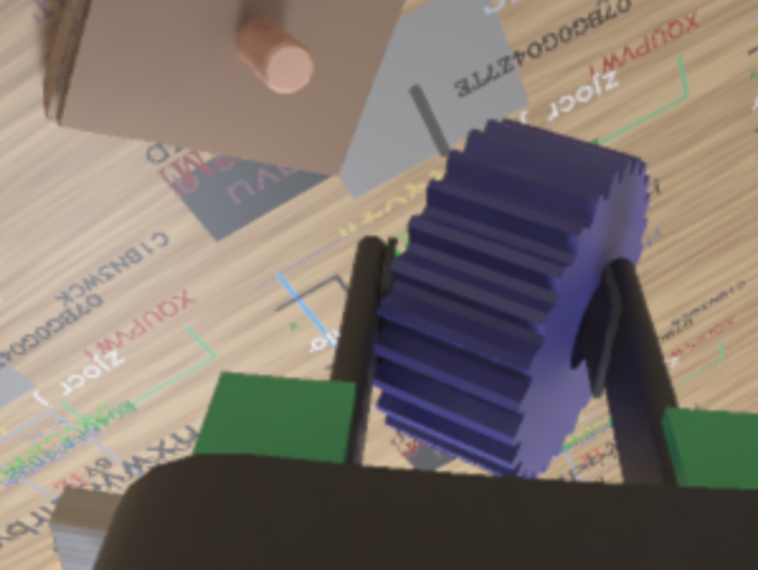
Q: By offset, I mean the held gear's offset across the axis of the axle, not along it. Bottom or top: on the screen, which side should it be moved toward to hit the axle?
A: top

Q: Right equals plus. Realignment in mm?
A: 2.4 mm

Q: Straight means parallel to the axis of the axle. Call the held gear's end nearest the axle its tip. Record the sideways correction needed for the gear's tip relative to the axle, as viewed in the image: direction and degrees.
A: Right, 34°
